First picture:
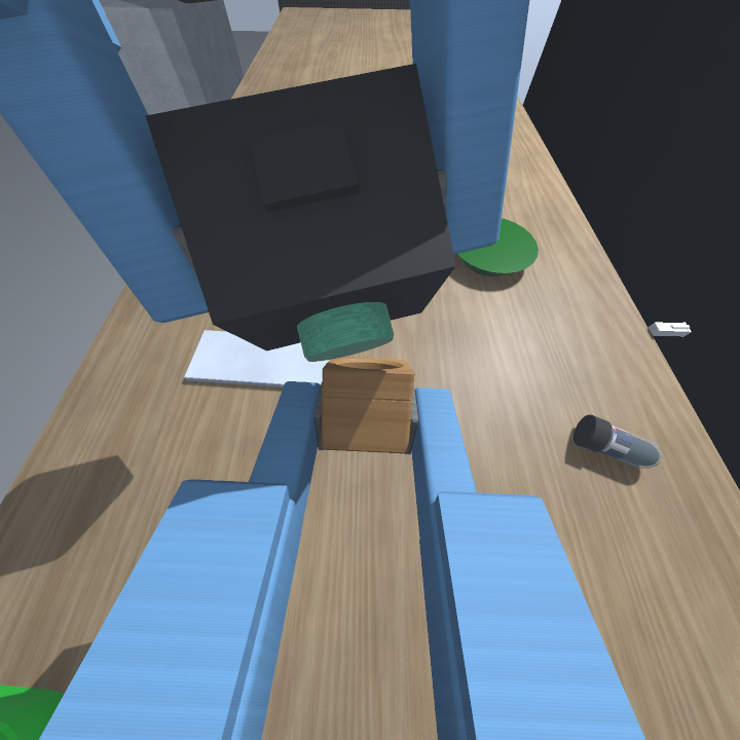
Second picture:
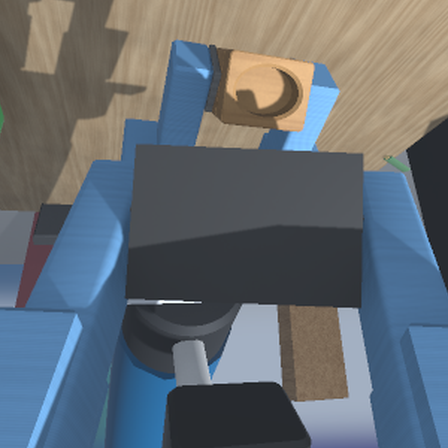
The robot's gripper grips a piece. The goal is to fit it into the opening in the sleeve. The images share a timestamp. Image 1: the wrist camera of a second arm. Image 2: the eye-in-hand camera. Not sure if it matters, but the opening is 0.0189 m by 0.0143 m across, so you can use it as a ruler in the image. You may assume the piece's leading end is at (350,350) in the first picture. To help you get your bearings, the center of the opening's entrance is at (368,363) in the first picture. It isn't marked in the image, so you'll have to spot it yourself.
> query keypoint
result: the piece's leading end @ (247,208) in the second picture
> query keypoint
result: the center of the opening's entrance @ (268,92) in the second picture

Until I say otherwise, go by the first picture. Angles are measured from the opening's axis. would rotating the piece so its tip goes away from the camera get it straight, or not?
yes
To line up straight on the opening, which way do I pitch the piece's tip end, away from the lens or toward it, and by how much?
Away from the lens, 17.3°
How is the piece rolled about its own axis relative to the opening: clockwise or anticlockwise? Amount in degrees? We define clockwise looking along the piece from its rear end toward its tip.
Anticlockwise, 4.2°
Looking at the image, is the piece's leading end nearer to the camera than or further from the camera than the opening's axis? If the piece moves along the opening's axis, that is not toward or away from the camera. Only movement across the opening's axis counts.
Nearer
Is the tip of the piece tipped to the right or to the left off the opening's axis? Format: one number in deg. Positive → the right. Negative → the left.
17.0
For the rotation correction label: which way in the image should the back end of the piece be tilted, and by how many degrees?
Right, 17.0°
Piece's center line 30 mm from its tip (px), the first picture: (313,204)
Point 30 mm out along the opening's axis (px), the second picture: (312,110)
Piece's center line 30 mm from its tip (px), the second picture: (246,219)
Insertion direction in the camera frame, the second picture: [-0.28, -0.22, 0.94]
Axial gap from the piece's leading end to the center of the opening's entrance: 8.3 mm
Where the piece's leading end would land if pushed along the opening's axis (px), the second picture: (240,197)
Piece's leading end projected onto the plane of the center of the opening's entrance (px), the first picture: (349,392)
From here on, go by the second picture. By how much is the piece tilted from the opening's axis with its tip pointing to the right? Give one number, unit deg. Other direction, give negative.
14.5
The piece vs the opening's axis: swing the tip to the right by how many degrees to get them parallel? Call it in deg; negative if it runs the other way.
-14.5
